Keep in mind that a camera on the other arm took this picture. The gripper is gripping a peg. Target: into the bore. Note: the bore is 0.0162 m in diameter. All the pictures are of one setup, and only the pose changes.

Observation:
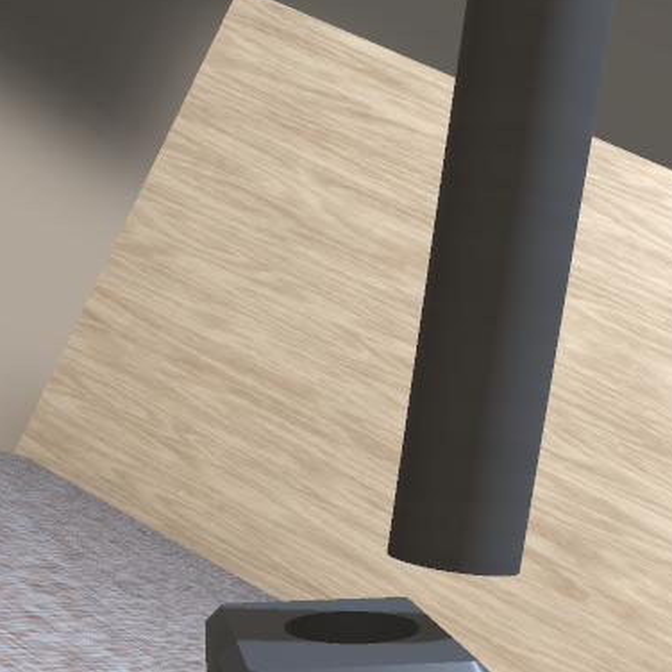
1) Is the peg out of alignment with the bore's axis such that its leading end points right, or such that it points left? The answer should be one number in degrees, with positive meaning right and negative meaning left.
-7
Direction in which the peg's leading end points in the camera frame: [-0.13, 0.97, 0.19]

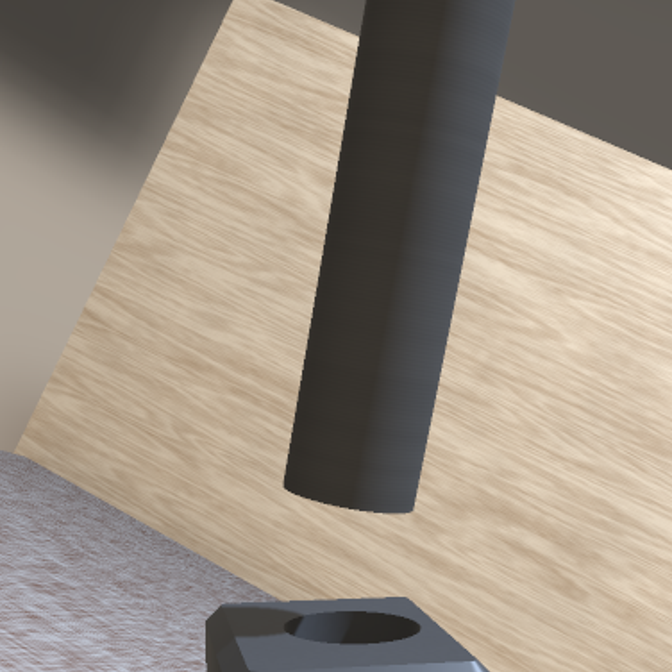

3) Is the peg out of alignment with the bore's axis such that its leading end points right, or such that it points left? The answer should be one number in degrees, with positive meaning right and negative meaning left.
-10
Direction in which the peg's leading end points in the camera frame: [-0.18, 0.95, 0.25]

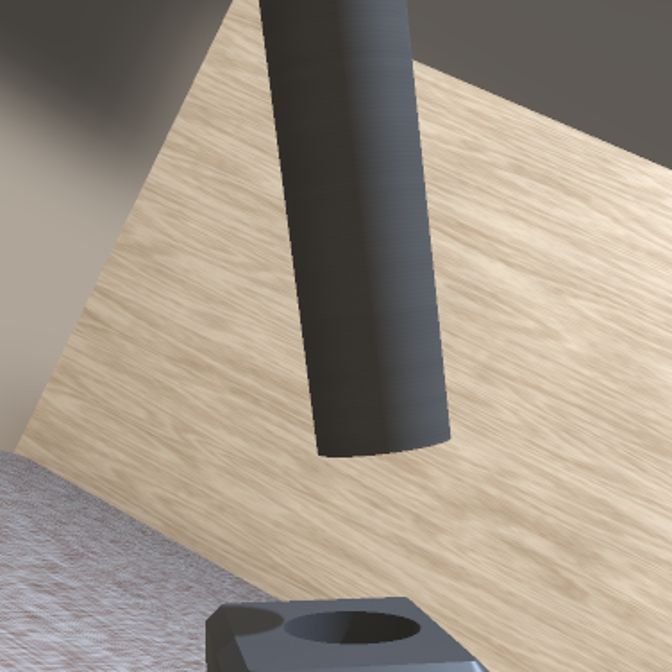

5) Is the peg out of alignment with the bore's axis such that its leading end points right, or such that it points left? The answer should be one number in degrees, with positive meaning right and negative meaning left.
+7
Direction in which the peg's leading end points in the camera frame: [0.12, 0.96, 0.24]

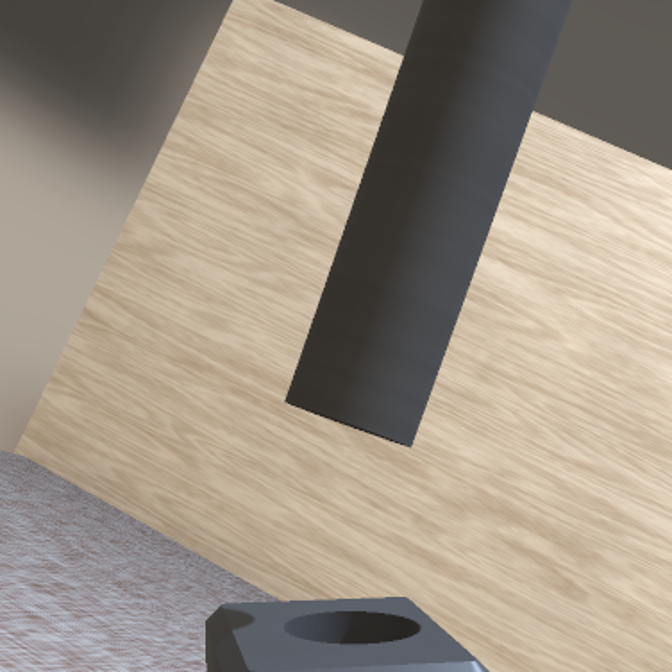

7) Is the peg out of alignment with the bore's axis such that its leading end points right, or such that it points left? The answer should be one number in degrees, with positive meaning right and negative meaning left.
-19
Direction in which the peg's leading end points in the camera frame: [-0.33, 0.93, 0.12]

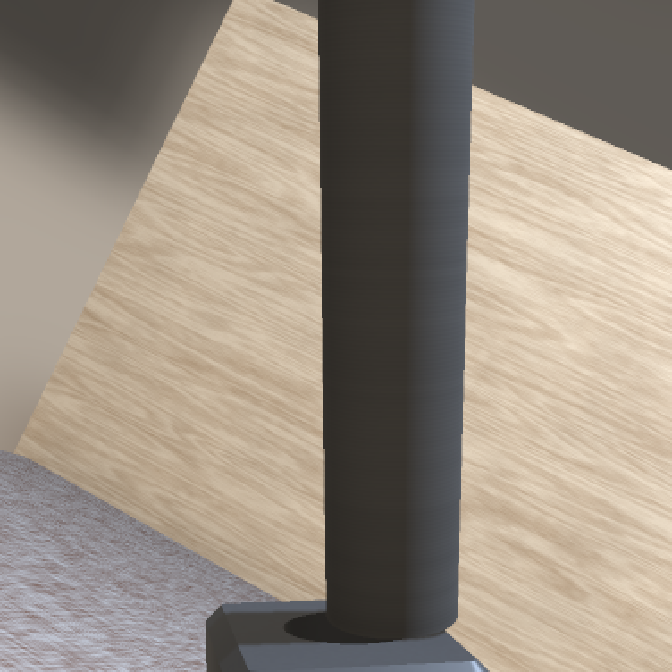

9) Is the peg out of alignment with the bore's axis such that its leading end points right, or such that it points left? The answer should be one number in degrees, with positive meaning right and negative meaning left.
0
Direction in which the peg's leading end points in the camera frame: [0.01, 0.94, 0.35]

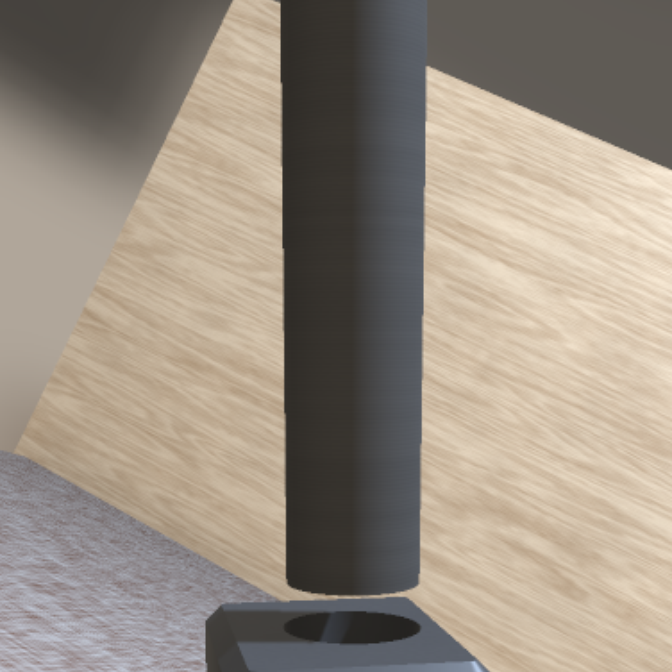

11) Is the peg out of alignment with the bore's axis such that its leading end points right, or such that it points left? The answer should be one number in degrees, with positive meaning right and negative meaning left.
0
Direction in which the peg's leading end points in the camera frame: [0.00, 0.98, 0.22]

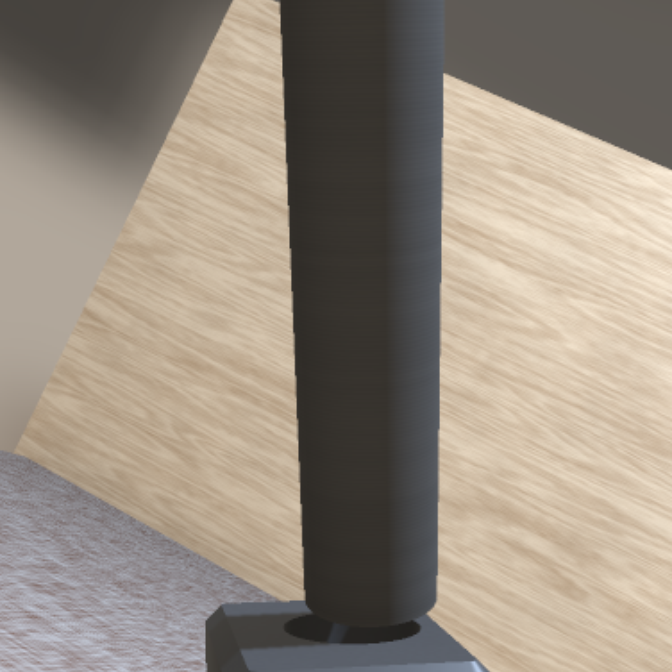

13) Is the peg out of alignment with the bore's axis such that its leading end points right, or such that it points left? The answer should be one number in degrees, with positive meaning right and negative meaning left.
+1
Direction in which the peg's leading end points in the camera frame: [0.02, 0.90, 0.44]

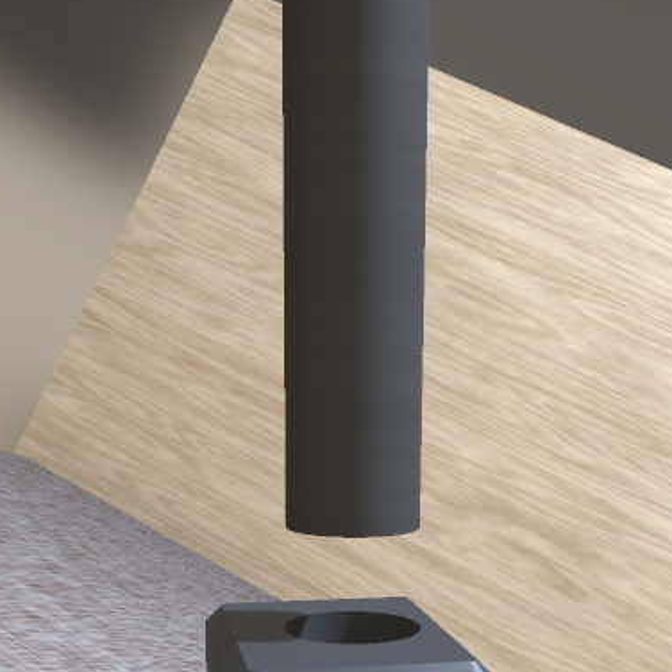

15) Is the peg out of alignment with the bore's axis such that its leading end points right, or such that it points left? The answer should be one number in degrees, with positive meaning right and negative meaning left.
0
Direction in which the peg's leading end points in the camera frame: [0.00, 0.98, 0.22]
